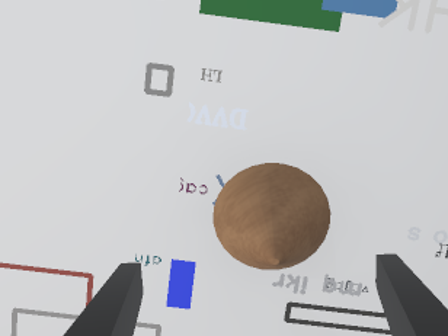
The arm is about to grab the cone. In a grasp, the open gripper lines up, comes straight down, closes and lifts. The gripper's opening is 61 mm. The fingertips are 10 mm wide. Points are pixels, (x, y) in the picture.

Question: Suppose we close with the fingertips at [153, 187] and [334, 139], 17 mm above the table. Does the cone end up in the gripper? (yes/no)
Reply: no
